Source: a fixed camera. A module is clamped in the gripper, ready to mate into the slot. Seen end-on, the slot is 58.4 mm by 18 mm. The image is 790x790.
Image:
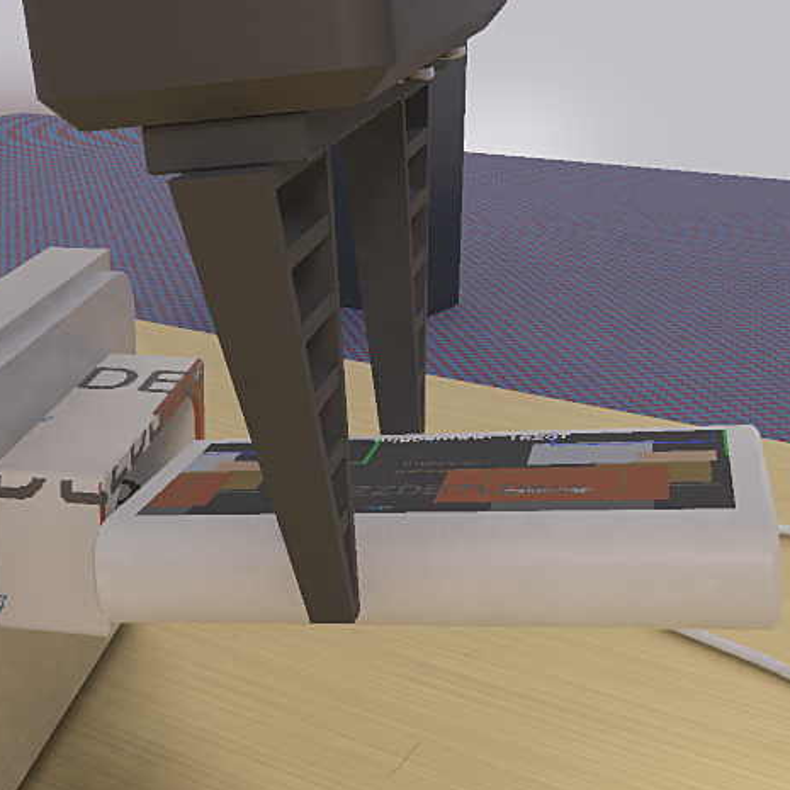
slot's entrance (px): (161, 483)
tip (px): (152, 523)
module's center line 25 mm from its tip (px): (299, 522)
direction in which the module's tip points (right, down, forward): [-0.95, 0.04, 0.31]
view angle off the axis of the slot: 76°
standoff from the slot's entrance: 3.4 mm
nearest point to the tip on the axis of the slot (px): (180, 485)
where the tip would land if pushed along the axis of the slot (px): (133, 522)
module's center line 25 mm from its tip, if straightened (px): (301, 535)
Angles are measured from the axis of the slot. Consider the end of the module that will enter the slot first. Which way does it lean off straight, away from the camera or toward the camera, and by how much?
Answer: Away from the camera, 6°
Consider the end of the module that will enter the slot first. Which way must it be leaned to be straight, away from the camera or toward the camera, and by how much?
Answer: Toward the camera, 6°
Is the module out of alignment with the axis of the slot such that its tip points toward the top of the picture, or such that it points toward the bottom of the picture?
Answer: down
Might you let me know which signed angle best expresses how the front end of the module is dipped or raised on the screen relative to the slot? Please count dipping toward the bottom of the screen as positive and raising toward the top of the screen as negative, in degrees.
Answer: +5°
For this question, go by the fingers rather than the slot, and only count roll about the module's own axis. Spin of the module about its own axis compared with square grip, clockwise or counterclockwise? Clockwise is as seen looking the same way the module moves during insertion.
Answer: clockwise
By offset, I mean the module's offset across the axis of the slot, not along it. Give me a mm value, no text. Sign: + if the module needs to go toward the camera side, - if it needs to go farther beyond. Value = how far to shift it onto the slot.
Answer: -17.5
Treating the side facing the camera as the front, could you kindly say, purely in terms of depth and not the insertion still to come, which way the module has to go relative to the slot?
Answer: Toward the back
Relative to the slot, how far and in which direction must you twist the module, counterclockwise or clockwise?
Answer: Twist it 4° counterclockwise.
